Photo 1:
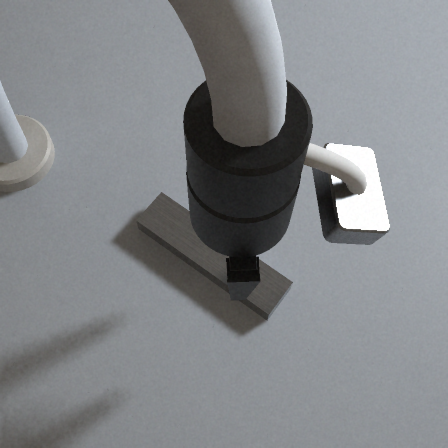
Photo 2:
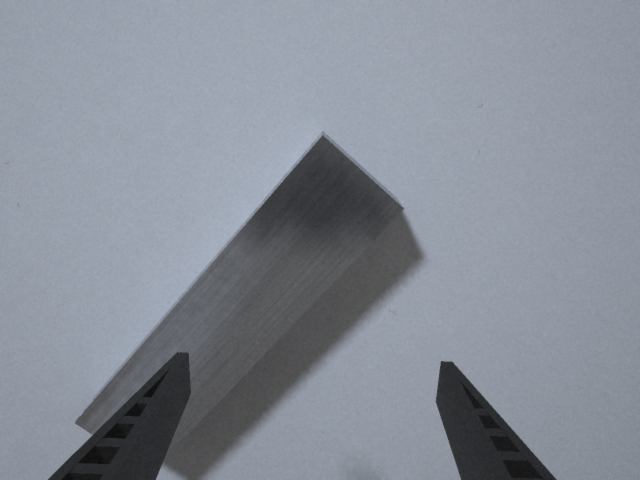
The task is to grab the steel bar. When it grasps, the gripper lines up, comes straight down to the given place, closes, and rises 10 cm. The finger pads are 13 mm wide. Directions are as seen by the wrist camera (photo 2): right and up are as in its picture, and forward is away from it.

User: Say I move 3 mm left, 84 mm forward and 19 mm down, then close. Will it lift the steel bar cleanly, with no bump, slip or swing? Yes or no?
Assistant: No
